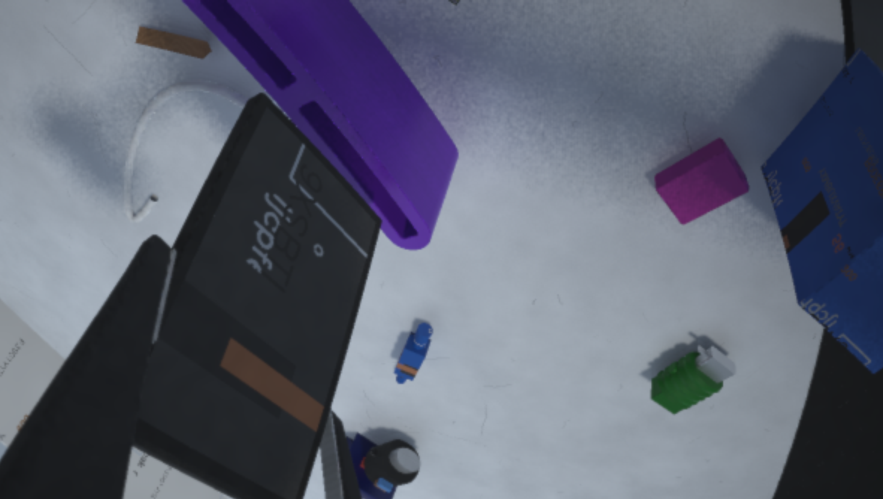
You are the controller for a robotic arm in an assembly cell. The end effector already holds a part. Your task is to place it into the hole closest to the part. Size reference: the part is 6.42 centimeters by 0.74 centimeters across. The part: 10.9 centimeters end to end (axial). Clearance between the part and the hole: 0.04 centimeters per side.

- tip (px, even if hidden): (321, 160)
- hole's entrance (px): (361, 173)
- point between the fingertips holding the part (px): (253, 340)
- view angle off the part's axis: 46°
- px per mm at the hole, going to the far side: 2.0
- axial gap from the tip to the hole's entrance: 15 mm
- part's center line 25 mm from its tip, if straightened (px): (292, 208)
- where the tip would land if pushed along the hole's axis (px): (336, 135)
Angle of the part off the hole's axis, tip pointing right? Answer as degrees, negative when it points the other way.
-8
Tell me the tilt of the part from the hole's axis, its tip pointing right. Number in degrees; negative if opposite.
-8
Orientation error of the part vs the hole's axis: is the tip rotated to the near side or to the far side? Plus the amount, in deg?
4° to the near side
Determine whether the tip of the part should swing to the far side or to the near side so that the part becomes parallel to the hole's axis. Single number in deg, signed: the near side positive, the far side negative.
-4
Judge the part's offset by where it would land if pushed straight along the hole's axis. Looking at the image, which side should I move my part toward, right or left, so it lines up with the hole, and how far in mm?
Right, 14 mm
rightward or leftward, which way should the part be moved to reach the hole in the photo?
rightward
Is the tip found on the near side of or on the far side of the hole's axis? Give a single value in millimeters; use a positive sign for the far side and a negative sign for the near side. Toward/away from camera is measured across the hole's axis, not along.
-10
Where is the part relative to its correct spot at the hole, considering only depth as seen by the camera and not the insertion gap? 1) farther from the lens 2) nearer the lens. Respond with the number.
2
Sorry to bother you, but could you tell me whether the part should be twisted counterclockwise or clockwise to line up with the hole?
Counterclockwise
